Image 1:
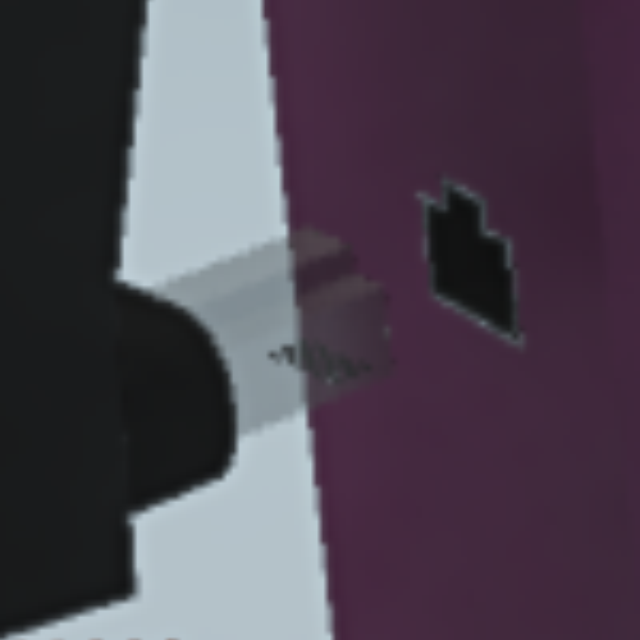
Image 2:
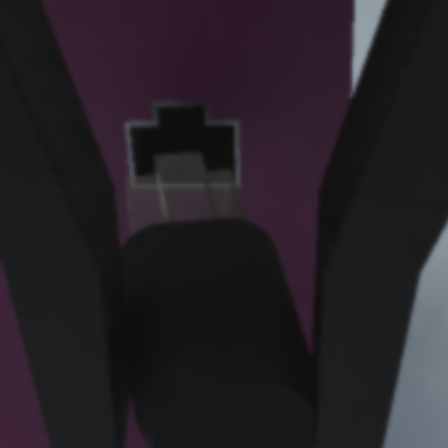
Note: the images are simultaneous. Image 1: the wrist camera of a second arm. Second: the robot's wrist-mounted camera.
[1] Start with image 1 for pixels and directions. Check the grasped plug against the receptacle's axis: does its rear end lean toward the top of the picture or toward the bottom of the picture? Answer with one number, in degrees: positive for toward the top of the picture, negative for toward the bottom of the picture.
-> -5
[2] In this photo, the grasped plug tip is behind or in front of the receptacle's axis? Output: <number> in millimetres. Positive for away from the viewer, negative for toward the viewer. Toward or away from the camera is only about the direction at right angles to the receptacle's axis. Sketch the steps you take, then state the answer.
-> Image 1: tip at (340, 307), receptacle at (470, 269)
Image 2: tip at (179, 200), receptacle at (183, 154)
Let g be the gap along the axis, d the offset away from image 1's camera, and s the offset downward in image 1
s ≈ 0.0 mm
In image 1 it looks 9.6 mm out along the axis: 0.9 g + 0.44 d = 9.6
In image 2 it looks 0.0 mm across the axis (right is positive): -0.84 d + 0.54 s = 0.0
Solving: g = 10.7 mm, d = 0.0 mm
Final answer: 0.0
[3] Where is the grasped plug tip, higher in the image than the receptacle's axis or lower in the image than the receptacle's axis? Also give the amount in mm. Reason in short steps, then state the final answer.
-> Tip at (340, 307), receptacle at (470, 269)
Gap along the axis ≈ 10.6 mm
Pushed straight in, it lands at (470, 269)
Its miss has a component of 0.2 px toward the bottom of the picture
Scale that way ≈ 14.21 px/mm
Offset = 0.2 / 14.21 = 0.0 mm
Final answer: 0.0 mm
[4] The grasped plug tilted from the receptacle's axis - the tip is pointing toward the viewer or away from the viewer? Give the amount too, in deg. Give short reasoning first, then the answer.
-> If it were straight, the grasped plug would be seen about 66° from end-on
It's seen about 58° from end-on
Its rear end leans 66 - 58 = 8° toward the viewer, so its tip points away from the viewer
Final answer: away, 8 deg
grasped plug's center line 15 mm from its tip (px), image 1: (167, 376)
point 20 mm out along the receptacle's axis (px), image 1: (221, 342)
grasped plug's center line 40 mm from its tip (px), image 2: (231, 423)
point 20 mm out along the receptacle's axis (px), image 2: (175, 244)
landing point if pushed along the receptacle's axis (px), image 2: (183, 155)
